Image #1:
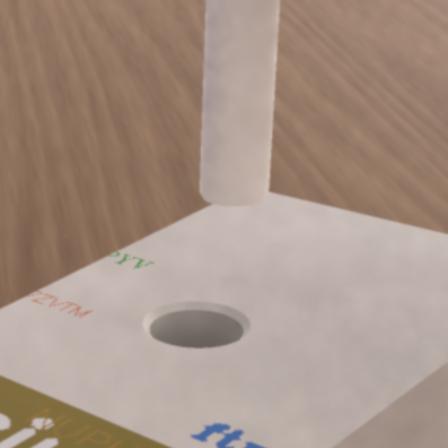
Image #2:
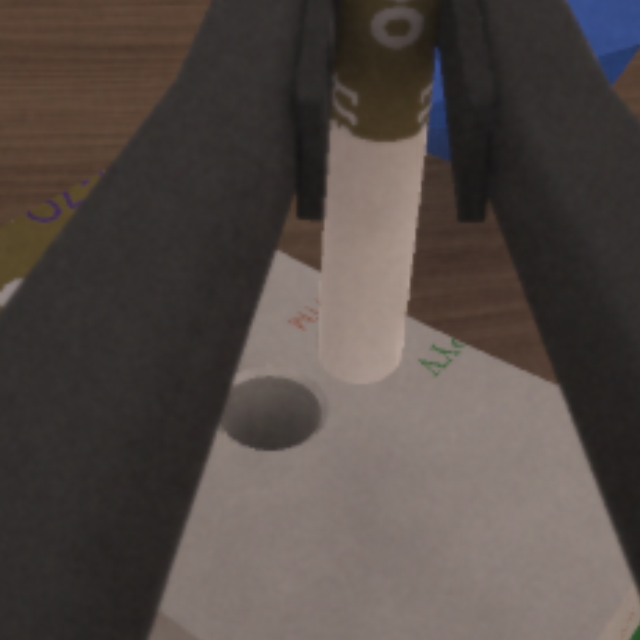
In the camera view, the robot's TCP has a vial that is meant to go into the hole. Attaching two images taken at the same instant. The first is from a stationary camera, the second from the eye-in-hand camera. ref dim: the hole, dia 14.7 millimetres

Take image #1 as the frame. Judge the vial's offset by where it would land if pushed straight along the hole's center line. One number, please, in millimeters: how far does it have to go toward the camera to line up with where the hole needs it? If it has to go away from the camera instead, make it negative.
+12 mm
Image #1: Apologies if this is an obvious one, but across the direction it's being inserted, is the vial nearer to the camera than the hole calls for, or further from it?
further
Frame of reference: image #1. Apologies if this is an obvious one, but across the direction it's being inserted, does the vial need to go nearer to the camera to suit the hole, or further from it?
nearer
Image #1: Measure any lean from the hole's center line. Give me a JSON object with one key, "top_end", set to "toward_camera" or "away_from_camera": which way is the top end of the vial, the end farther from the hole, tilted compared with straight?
{"top_end": "away_from_camera"}
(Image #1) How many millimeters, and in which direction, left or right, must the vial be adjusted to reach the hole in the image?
5 mm, left
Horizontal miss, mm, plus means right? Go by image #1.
5 mm
